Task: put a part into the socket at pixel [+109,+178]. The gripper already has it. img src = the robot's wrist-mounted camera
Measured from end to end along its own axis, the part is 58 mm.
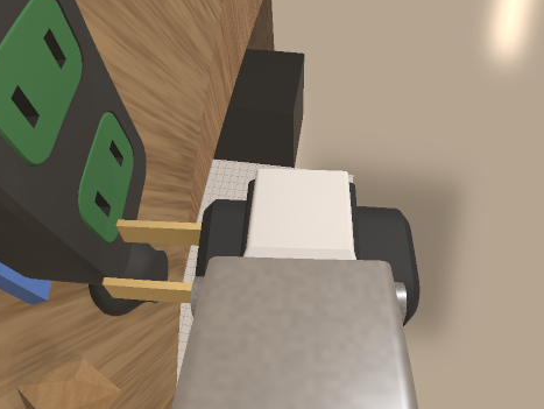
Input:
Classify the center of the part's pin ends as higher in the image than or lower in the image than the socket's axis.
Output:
lower

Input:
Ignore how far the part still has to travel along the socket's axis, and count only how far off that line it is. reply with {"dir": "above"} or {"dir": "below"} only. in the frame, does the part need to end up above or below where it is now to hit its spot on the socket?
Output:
{"dir": "above"}

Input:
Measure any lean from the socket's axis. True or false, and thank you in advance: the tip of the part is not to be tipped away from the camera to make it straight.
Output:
False

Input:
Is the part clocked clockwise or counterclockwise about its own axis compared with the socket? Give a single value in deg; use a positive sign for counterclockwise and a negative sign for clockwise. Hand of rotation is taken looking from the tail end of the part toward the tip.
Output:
-8

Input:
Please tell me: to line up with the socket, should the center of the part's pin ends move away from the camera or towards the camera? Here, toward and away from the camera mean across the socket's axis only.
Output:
away

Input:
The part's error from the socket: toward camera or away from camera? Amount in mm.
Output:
Toward camera, 6 mm.

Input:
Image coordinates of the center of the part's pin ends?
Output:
(113,258)

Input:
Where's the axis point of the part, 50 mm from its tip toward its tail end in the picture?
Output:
(364,269)

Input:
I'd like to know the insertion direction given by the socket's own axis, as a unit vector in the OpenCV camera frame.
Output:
[-1.00, -0.03, -0.01]

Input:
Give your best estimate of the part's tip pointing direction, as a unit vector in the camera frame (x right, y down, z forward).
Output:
[-0.99, -0.04, -0.10]

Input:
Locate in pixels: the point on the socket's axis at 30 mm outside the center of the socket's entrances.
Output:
(246,178)

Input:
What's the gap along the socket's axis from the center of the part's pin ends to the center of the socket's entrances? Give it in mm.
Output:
4 mm

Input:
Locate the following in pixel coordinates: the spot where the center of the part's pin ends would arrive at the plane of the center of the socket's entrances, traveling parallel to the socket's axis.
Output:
(94,257)

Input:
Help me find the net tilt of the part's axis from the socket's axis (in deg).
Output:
5°
